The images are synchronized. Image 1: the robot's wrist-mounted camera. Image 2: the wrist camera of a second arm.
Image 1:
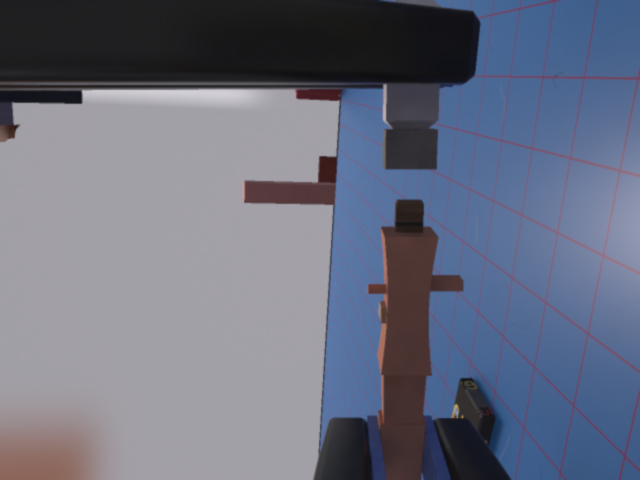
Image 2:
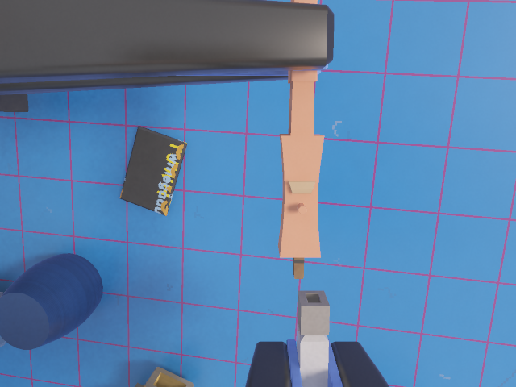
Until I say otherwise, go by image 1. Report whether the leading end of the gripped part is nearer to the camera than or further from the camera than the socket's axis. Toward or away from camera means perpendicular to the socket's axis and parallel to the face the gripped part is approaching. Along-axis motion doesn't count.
nearer

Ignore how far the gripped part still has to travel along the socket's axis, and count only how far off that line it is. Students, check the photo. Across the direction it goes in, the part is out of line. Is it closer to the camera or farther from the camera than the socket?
Closer

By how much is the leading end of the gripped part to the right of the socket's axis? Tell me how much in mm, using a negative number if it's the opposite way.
0

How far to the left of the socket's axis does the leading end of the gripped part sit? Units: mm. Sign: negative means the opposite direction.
0

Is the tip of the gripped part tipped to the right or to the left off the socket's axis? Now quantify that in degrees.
right, 1°

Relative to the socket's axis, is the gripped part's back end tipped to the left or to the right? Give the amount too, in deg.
left, 1°

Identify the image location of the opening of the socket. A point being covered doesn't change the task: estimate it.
(408, 167)

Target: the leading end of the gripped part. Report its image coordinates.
(409, 200)

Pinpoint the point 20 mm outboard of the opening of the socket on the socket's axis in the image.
(405, 291)

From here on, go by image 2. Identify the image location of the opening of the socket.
(313, 297)

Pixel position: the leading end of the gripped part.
(297, 275)

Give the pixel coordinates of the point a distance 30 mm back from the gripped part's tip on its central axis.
(301, 117)

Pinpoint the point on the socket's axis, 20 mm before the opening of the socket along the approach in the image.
(315, 196)

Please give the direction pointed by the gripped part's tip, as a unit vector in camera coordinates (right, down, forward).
[0.00, 0.99, 0.17]

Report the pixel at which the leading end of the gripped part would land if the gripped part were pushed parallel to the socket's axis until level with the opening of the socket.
(297, 298)

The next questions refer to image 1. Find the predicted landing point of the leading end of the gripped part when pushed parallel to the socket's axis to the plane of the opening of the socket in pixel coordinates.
(410, 169)

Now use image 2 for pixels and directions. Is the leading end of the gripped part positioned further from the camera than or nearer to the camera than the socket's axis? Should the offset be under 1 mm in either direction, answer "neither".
neither
